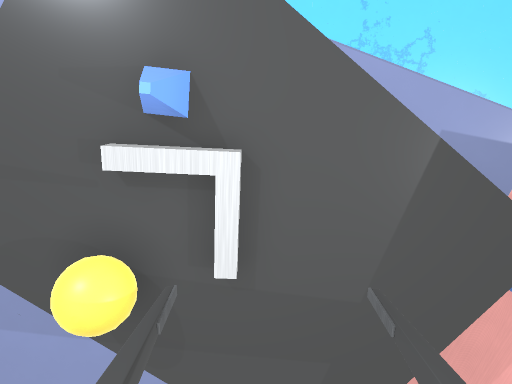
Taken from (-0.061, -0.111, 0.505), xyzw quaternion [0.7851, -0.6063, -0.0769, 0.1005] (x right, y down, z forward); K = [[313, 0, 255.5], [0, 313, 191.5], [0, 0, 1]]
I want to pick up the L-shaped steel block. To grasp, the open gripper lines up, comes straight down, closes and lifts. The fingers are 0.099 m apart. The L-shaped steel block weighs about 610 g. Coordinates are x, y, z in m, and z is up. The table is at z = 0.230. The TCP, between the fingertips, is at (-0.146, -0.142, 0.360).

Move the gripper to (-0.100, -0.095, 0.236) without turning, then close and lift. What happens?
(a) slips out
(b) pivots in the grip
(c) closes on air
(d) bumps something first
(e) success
d

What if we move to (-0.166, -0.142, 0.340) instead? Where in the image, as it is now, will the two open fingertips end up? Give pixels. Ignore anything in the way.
(178, 298) and (344, 300)

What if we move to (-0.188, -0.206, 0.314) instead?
(271, 324) and (410, 326)
